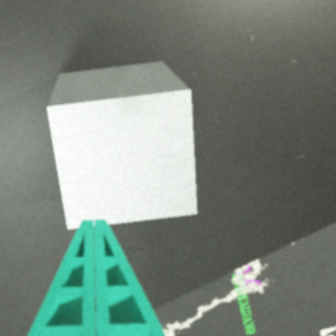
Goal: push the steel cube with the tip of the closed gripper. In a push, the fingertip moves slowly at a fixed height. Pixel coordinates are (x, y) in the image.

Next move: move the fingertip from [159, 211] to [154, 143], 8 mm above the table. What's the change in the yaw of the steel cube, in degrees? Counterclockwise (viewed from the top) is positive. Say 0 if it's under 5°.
10

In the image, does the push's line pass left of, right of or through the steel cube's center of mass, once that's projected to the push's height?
Right of it

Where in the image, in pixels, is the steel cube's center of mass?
[120, 135]

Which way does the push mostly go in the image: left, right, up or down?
up
